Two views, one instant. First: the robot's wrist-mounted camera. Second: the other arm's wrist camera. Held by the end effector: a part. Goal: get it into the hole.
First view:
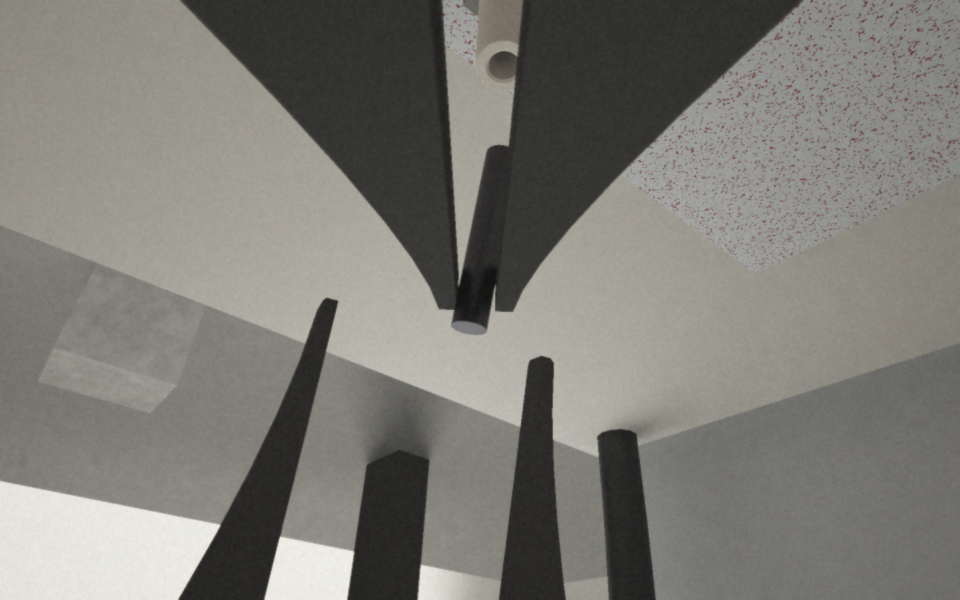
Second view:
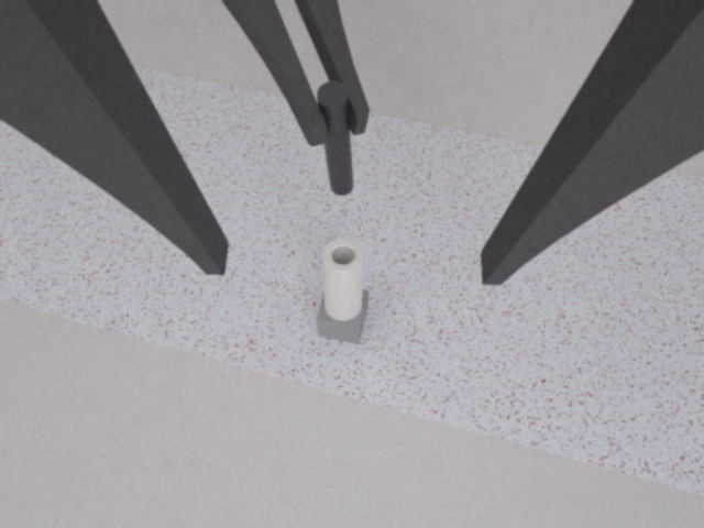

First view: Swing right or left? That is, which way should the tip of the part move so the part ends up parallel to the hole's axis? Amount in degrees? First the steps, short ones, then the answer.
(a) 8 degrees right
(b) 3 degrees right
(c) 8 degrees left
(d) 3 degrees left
Tip at [501, 155]
50 mm back along its center line: [472, 311]
If it were straight, that would be at [500, 294]
The difference has a component of 28.8 px left
At about 4.0 px/mm, that's 28.8 / 4.0 = 7.2 mm
Its tail end leans asin(7.2 / 50) = 8° that way, so its tip points right
=> c
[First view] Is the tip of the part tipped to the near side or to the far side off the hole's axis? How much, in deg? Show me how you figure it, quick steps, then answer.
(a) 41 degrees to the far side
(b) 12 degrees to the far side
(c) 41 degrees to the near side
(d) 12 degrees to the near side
If it were straight, the part would be seen about 41° from end-on
It's seen about 53° from end-on
Its tail end leans 53 - 41 = 12° to the far side, so its tip points to the near side
=> d
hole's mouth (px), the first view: [503, 67]
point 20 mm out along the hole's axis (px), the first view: [503, 103]
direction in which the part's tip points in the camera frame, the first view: [0.17, -0.90, 0.39]
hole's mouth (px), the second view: [343, 254]
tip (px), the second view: [341, 185]
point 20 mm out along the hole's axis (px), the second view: [343, 226]
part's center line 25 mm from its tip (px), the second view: [338, 149]
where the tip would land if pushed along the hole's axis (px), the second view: [342, 253]
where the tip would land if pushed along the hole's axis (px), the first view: [503, 65]
